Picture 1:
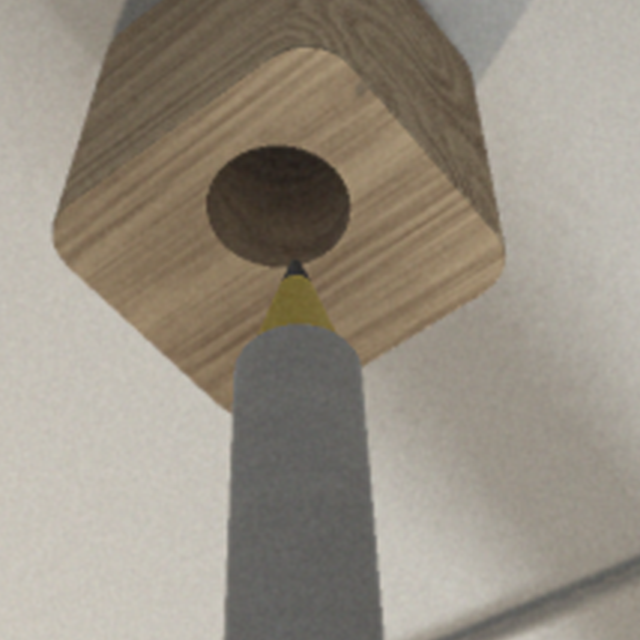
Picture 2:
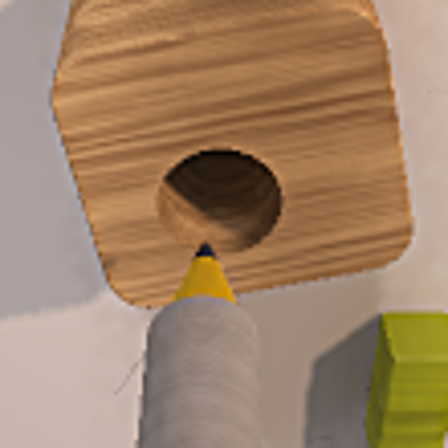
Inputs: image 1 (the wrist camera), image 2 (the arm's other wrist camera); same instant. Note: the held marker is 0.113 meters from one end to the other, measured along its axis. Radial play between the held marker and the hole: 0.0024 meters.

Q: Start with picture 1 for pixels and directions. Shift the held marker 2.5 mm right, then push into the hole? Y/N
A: No. That move goes the wrong way. Move the held marker 2.5 mm left. Then push it straight in.
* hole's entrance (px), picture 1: x=278, y=208
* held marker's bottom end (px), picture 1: x=295, y=264
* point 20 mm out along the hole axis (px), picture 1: x=273, y=297
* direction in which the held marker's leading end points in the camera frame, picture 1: [-0.05, -0.55, 0.83]
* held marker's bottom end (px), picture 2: x=205, y=247
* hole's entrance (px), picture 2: x=219, y=203
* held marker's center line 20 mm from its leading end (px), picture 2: x=202, y=333
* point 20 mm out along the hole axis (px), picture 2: x=223, y=281
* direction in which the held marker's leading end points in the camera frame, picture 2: [0.02, -0.53, 0.85]
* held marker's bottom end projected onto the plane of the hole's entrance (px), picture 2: x=204, y=197
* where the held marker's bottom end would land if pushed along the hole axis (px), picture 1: x=297, y=207
